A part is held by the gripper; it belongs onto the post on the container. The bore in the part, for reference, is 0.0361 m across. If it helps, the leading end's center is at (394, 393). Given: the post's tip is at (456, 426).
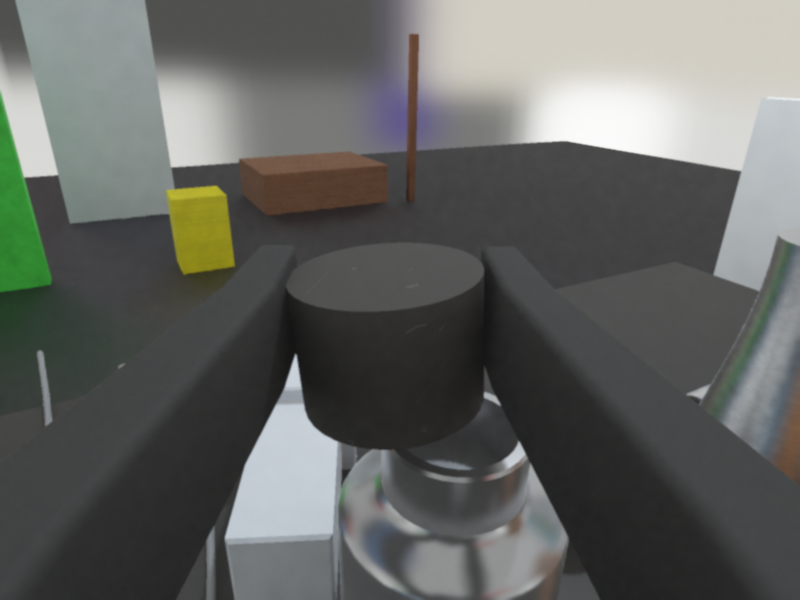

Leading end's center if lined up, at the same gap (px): (459, 393)

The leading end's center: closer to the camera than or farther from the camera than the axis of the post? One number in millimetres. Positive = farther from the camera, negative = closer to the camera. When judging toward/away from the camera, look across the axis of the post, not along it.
-1.0

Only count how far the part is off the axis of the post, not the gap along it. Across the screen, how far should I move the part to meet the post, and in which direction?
14.6 mm to the right

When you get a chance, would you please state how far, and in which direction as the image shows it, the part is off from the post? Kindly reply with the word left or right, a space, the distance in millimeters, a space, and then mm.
left 14.6 mm
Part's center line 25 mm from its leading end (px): (386, 290)

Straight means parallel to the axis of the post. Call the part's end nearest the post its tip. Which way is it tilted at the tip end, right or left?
right
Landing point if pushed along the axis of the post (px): (393, 425)
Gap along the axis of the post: 9.0 mm
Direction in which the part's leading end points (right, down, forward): [0.06, 0.92, 0.39]
